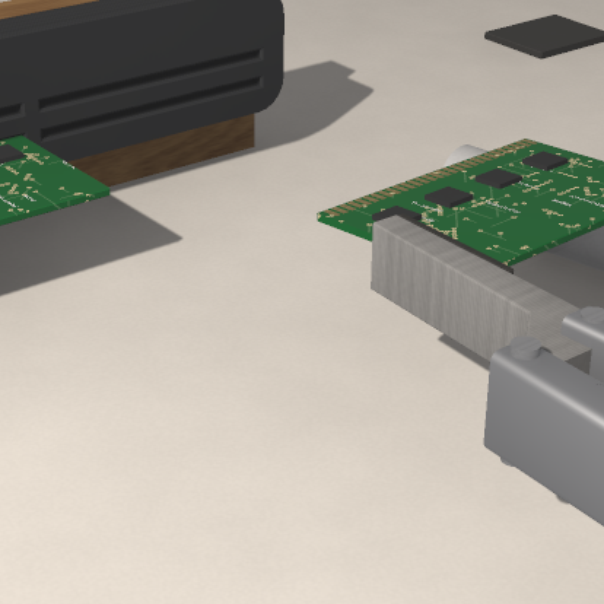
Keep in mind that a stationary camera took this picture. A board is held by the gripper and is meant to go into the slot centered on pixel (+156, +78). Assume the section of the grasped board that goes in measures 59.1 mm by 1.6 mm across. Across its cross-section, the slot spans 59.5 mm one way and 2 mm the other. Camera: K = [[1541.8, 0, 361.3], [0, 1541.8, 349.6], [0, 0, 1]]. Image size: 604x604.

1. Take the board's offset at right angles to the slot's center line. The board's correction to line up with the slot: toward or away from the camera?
Toward
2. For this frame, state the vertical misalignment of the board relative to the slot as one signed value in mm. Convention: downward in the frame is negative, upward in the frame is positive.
+6 mm
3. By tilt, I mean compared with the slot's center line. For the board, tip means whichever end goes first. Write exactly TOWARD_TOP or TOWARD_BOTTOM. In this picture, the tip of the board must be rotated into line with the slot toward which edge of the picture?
TOWARD_TOP
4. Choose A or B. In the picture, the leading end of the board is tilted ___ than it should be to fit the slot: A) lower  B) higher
A
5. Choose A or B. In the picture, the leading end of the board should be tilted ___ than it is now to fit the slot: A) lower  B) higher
B
